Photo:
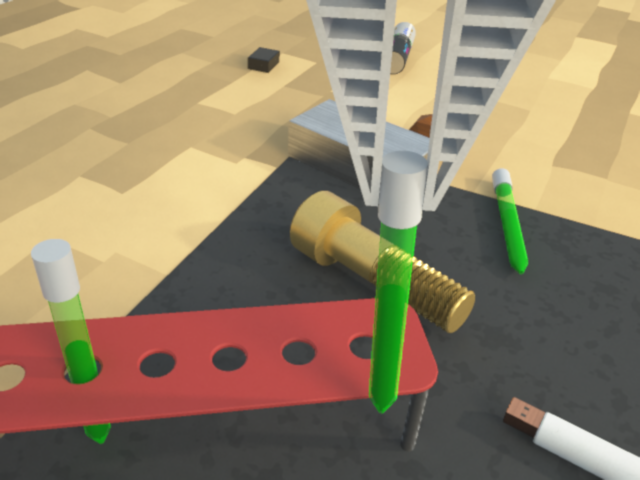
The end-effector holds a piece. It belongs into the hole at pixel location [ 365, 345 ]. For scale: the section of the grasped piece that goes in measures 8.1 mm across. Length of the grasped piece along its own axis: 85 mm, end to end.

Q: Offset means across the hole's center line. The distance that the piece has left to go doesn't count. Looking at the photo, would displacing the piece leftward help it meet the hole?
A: Yes
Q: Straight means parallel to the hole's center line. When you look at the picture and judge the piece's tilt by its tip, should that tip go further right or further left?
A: The tip should go further left.
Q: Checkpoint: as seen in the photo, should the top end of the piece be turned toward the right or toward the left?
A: right
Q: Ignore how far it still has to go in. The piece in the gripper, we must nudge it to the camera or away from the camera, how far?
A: Away from the camera, 26.0 mm.
